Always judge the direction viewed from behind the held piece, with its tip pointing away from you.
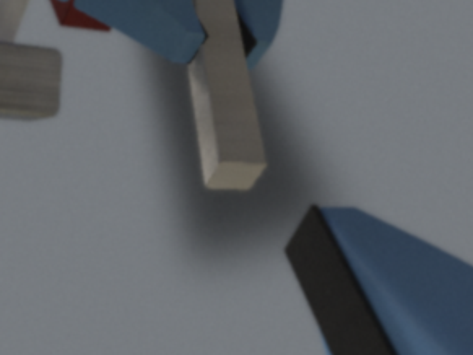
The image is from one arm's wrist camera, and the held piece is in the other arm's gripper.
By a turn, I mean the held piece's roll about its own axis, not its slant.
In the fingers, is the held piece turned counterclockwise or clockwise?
clockwise

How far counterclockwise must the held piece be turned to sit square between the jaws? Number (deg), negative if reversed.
18

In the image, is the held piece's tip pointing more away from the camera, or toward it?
toward
